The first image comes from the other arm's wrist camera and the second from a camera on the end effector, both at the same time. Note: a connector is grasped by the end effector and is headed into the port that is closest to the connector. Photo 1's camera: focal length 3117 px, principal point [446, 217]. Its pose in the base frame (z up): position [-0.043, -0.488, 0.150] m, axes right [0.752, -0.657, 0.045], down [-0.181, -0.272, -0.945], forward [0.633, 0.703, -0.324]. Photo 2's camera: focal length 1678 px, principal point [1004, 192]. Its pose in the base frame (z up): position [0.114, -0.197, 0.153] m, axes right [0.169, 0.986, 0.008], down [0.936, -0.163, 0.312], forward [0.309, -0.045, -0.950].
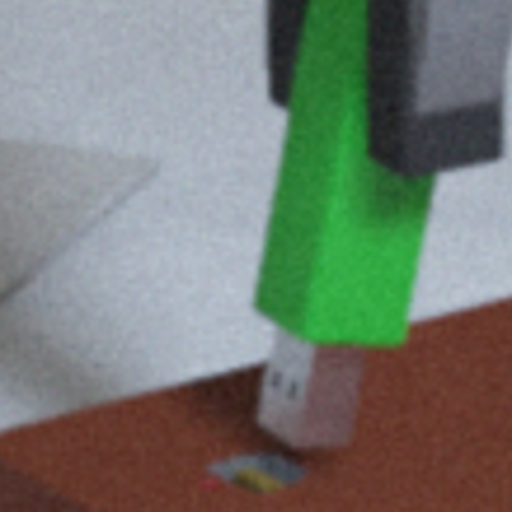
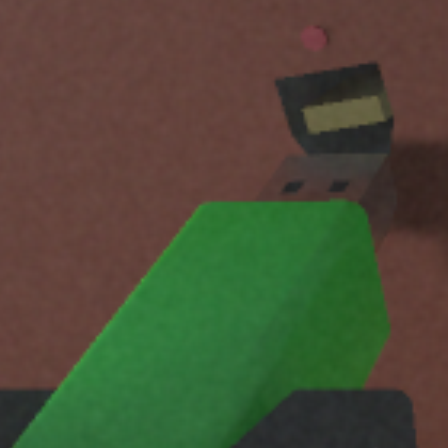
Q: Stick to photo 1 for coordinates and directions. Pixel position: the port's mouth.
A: [260, 472]
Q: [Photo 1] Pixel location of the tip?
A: [305, 437]
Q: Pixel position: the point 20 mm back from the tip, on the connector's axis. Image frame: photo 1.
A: [341, 254]
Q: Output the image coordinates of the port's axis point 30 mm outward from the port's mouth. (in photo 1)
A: [268, 199]
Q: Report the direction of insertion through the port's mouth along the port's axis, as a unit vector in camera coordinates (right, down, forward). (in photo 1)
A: [-0.05, 0.95, 0.32]
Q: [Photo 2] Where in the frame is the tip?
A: [347, 192]
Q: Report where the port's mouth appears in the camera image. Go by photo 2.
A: [339, 117]
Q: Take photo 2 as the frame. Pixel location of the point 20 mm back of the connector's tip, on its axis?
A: [260, 329]
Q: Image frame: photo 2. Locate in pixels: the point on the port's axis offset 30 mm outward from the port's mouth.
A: [169, 241]
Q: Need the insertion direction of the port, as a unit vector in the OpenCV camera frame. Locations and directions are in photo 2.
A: [-0.01, -0.31, 0.95]
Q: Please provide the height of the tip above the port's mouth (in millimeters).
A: 3
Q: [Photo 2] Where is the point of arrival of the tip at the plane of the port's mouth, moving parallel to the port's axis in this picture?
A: [358, 182]
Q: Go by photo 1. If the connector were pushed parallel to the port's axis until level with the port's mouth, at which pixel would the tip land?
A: [304, 459]
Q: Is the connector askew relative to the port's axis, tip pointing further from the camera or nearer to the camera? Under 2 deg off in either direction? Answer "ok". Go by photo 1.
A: nearer
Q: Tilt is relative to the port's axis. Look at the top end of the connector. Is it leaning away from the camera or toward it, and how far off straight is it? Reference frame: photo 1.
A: Away from the camera, 7 degrees
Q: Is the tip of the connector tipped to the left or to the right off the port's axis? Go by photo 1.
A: left
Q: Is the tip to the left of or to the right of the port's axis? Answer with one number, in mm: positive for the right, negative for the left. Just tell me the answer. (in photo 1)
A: 4
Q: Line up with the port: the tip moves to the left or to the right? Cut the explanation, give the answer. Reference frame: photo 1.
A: left
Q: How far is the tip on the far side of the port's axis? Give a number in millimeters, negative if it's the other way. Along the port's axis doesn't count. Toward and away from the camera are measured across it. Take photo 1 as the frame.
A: 3
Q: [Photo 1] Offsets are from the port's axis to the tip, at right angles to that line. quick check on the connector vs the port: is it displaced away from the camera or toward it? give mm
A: away from the camera, 3 mm
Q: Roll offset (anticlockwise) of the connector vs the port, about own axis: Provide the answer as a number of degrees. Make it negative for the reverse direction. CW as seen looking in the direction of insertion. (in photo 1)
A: -10
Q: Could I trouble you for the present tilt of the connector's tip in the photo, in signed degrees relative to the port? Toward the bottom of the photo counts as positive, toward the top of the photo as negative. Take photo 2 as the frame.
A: -11°
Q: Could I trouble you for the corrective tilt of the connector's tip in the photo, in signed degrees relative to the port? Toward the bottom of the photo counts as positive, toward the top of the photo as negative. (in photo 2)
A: +11°
